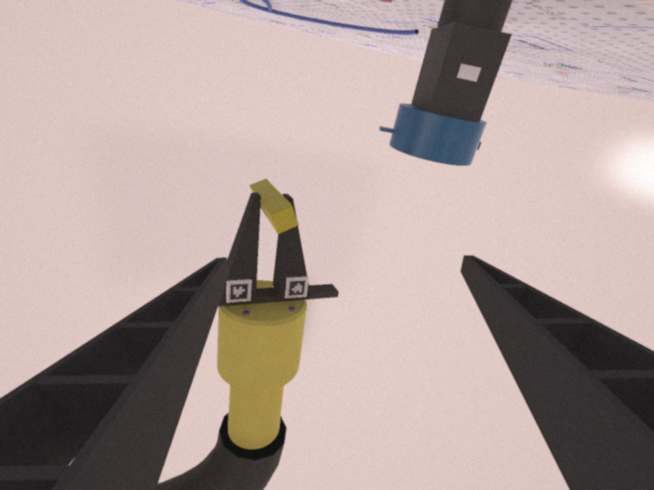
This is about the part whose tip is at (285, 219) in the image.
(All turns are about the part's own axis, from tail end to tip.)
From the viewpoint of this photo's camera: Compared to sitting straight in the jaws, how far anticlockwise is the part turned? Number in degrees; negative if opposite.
25

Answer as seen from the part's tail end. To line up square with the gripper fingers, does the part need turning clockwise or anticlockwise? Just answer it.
anticlockwise

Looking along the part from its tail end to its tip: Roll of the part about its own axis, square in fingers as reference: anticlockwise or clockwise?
clockwise

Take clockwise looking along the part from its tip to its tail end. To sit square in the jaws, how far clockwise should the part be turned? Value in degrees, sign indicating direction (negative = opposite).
25
